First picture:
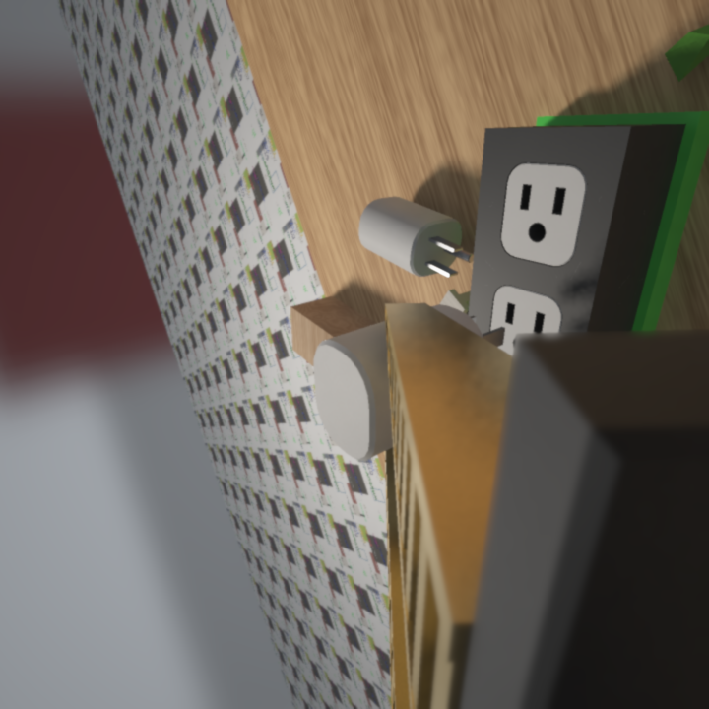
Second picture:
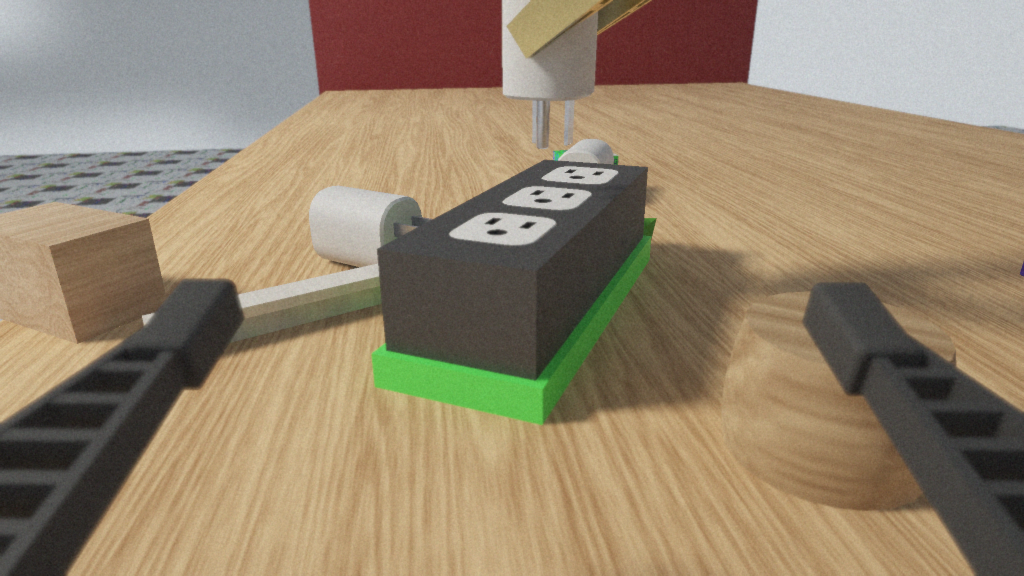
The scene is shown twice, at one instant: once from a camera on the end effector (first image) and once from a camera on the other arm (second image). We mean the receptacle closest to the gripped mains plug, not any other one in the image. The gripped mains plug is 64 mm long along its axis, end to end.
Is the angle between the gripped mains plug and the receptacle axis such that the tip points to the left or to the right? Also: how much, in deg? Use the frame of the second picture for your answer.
left, 1°
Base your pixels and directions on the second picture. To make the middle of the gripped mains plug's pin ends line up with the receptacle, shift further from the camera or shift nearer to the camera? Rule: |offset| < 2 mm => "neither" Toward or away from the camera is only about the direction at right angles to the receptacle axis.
neither
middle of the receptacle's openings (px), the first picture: (522, 330)
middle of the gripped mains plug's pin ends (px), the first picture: (486, 342)
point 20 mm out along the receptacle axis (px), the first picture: (487, 344)
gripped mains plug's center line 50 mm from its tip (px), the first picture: (378, 386)
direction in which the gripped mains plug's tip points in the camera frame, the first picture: [0.81, -0.28, 0.52]
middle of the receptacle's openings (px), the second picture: (548, 197)
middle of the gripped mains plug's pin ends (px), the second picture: (547, 145)
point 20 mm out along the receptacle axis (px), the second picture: (548, 144)
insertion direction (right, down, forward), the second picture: [0.01, 0.93, 0.38]
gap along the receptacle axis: 20 mm
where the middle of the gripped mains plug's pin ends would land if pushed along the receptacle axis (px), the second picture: (547, 196)
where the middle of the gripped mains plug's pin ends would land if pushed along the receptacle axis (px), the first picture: (521, 329)
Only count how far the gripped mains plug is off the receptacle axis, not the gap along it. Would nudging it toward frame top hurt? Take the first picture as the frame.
Yes
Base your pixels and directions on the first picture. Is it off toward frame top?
Yes
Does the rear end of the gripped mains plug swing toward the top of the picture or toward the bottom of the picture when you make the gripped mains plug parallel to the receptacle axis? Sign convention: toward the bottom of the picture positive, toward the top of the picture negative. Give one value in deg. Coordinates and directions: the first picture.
0
